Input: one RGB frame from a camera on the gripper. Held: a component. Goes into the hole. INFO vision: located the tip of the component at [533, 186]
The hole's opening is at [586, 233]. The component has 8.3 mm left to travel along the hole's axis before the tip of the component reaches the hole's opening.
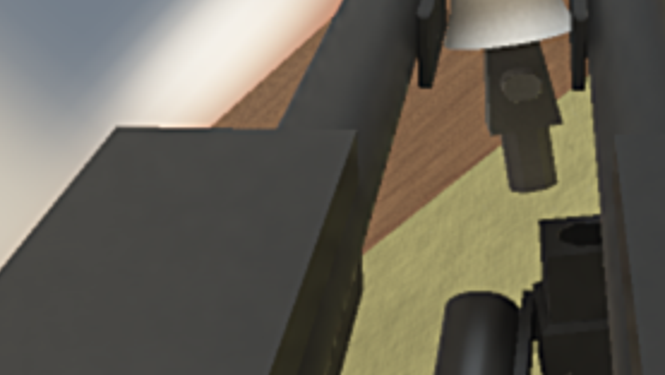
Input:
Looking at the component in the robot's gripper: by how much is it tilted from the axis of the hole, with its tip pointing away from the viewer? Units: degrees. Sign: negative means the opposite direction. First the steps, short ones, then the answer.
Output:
Tip at [533, 186]
20 mm back along its center line: [512, 53]
If it were straight, that would be at [524, 55]
The difference has a component of 4.6 px away from the viewer
At about 1.88 px/mm, that's 4.6 / 1.88 = 2.4 mm
Its tail end leans asin(2.4 / 20) = 7° that way, so its tip points toward the viewer
Answer: -7
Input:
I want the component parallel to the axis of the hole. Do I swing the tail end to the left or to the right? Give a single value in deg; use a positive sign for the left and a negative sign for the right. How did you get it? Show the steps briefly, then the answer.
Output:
Tip at [533, 186]
20 mm back along its center line: [512, 53]
If it were straight, that would be at [524, 55]
The difference has a component of 12.3 px to the left
At about 6.94 px/mm, that's 12.3 / 6.94 = 1.8 mm
Its tail end leans asin(1.8 / 20) = 5° that way, so its tip points to the right
Answer: -5
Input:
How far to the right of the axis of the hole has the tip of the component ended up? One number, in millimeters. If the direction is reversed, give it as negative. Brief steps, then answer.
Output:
Tip at [533, 186], hole at [586, 233]
Gap along the axis ≈ 8.3 mm
Pushed straight in, it lands at [536, 238]
Its miss has a component of 50.5 px to the left
Scale that way ≈ 6.7 px/mm
Offset = 50.5 / 6.7 = 7.5 mm
Answer: -7.5
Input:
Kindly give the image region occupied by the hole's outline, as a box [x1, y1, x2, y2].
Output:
[558, 221, 615, 245]
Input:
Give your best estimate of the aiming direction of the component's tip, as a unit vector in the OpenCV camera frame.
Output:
[0.15, 0.98, 0.13]
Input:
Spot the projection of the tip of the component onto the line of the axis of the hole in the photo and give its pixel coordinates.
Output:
[584, 181]
